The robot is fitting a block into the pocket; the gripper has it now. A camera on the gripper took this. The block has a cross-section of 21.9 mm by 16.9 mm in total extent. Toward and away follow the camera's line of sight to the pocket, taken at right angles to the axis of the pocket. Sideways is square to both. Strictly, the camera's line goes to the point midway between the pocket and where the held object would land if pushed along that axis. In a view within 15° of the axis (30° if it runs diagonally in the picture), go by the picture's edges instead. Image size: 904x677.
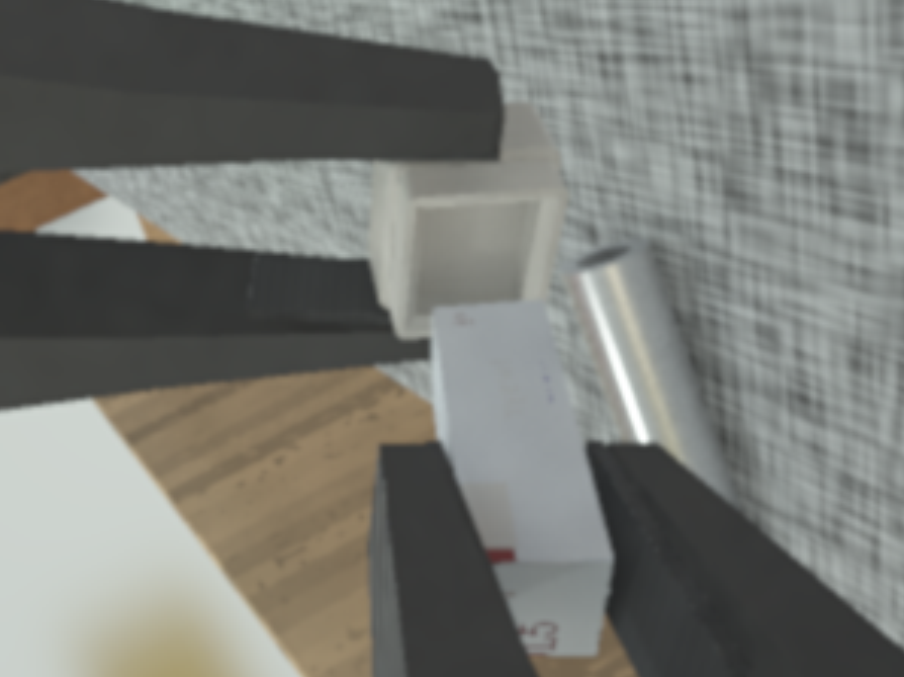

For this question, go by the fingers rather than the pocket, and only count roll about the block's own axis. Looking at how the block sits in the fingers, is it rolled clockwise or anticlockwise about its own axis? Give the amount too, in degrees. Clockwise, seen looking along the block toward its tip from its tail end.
10.0° anticlockwise
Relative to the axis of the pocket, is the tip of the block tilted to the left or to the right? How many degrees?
5.1° right
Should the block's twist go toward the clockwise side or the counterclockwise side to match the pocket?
clockwise
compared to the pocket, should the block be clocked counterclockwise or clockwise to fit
clockwise
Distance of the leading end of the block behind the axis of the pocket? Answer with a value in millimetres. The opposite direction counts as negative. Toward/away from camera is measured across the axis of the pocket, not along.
+8.0
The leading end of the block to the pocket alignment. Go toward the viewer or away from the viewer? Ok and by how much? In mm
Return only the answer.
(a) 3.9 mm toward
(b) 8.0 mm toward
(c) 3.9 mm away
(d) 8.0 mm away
b
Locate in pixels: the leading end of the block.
[485, 353]
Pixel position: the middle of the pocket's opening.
[477, 268]
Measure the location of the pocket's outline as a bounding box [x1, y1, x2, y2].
[416, 206, 545, 323]
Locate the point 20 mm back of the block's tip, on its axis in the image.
[502, 444]
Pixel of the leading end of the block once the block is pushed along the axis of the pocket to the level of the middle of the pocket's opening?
[470, 307]
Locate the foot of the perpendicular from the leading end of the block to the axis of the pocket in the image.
[493, 313]
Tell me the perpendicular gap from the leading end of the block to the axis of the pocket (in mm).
8.6
